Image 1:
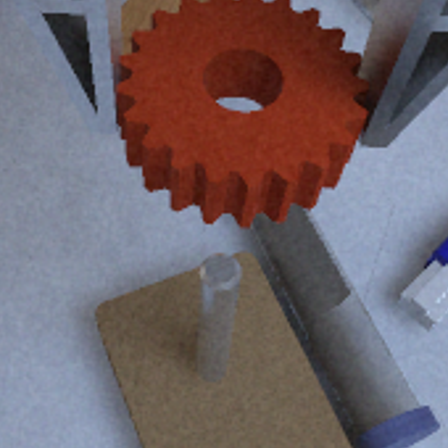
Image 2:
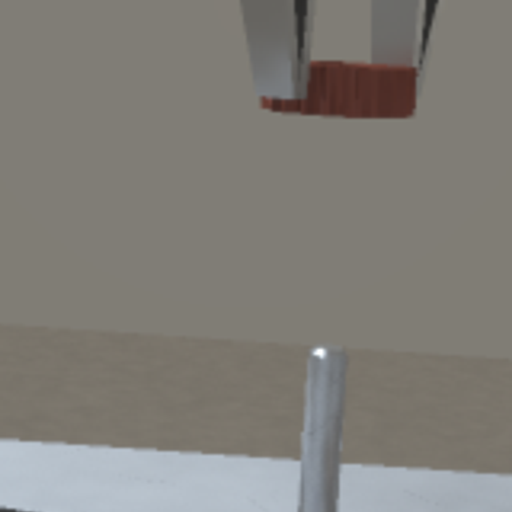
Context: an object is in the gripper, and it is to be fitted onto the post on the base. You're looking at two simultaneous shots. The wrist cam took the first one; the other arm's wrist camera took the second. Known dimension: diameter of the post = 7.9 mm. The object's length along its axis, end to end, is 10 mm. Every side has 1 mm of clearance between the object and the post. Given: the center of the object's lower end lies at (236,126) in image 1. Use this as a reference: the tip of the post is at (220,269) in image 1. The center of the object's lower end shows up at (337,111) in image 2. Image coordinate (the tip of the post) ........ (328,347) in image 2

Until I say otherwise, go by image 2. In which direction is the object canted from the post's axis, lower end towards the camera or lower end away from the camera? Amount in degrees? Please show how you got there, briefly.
If it were straight, the object would be seen about 88° from end-on
It's seen about 86° from end-on
Its back end leans 88 - 86 = 2° towards the camera, so its lower end points away from the camera
=> Away, 2°
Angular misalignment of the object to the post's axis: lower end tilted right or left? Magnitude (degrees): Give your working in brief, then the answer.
Lower end at (337,111)
10 mm back along its center line: (340,62)
If it were straight, that would be at (340,62)
The difference has a component of 0.7 px left
At about 4.94 px/mm, that's 0.7 / 4.94 = 0.1 mm
Its back end leans asin(0.1 / 10) = 1° that way, so its lower end points right
=> Right, 1°
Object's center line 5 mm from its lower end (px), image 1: (239,103)
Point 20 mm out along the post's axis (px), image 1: (225,216)
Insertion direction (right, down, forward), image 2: [-0.07, 1.00, -0.03]
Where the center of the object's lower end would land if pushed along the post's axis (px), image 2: (322,345)
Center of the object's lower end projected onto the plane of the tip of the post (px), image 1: (221,276)
